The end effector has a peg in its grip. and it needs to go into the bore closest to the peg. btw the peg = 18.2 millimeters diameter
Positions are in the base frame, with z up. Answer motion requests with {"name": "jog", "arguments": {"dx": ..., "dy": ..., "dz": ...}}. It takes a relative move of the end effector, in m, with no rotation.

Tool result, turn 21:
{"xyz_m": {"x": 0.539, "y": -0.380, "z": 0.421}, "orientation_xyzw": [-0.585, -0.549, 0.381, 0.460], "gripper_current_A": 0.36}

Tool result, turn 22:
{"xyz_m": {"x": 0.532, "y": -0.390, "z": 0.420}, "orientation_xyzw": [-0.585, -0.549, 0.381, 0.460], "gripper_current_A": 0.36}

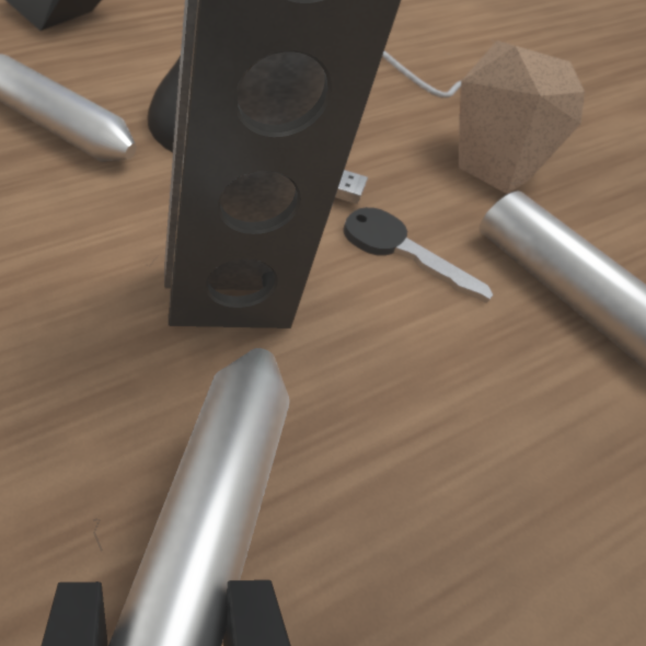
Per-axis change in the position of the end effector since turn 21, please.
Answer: {"x": -0.007, "y": -0.010, "z": -0.001}
